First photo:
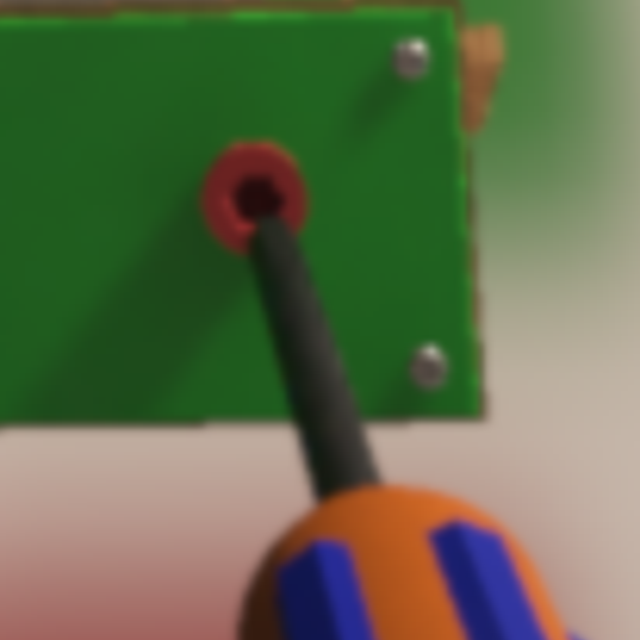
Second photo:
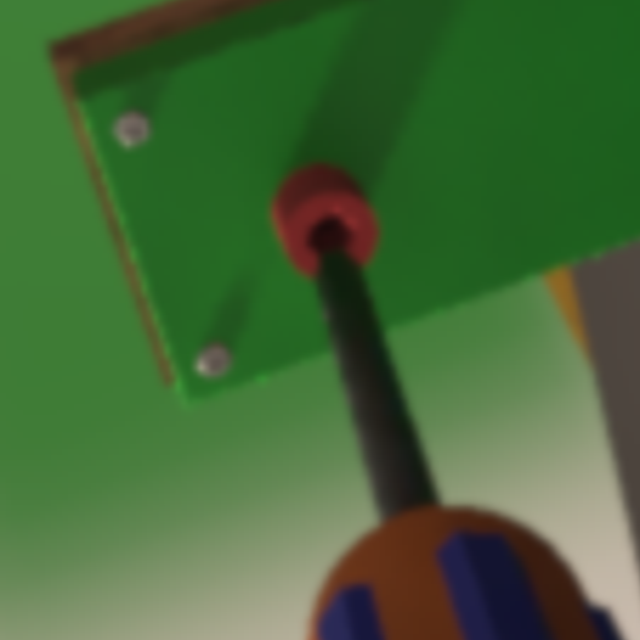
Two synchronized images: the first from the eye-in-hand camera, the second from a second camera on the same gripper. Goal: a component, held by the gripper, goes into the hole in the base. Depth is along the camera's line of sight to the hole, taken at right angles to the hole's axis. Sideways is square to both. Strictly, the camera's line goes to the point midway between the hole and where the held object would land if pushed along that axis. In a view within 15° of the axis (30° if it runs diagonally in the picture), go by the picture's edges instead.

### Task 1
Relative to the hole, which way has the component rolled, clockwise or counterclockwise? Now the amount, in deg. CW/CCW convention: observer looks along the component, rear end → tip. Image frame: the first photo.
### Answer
Unclear from this view: somewhere between 17 deg clockwise and 11 deg counterclockwise. I'd look again from closer, or from another side.
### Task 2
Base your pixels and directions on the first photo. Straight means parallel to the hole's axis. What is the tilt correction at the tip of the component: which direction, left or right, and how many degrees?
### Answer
Right, 4°
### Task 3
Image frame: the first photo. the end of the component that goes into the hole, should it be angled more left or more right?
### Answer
right
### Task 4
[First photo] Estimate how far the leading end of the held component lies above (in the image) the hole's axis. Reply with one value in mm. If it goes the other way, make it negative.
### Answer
-2.9
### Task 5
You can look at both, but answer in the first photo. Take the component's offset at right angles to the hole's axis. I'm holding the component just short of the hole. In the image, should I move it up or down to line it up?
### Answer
up
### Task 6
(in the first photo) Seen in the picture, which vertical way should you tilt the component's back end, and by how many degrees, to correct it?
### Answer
Up, 12°
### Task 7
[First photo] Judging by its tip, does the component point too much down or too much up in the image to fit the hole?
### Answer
up
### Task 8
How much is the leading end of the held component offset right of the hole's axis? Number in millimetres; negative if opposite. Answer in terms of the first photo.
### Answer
1.4
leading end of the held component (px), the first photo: (271, 241)
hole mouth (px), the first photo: (255, 200)
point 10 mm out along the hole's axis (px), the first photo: (256, 209)
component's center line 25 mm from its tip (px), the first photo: (297, 325)
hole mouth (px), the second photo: (331, 237)
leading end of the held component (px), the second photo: (336, 270)
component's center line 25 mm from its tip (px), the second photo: (361, 349)
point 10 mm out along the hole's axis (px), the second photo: (350, 278)
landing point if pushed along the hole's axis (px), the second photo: (314, 219)
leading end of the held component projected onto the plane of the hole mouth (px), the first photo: (268, 229)
